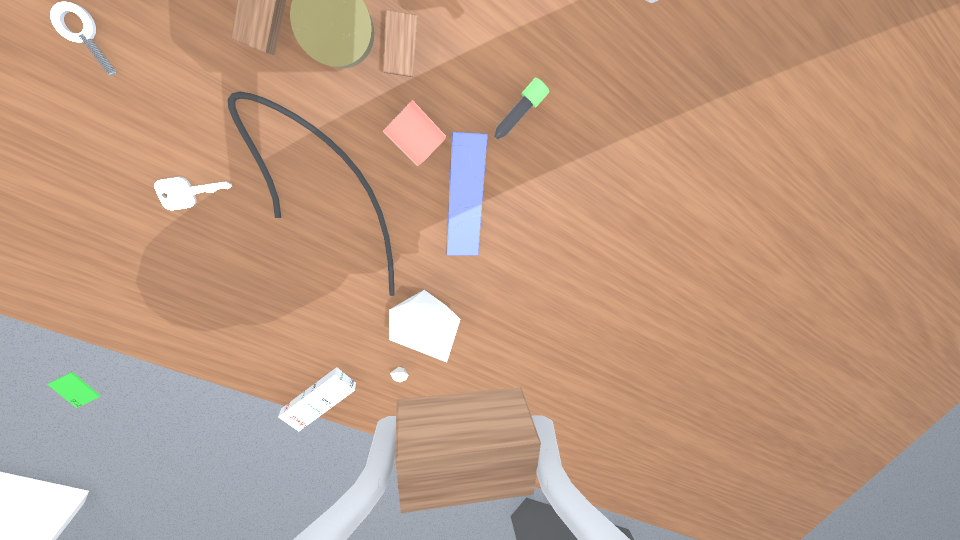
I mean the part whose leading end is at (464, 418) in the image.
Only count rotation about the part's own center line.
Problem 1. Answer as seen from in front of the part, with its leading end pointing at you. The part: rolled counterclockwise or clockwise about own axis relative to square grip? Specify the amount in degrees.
counterclockwise, 9°

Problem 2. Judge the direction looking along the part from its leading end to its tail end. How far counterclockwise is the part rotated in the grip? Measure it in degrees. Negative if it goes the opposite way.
9
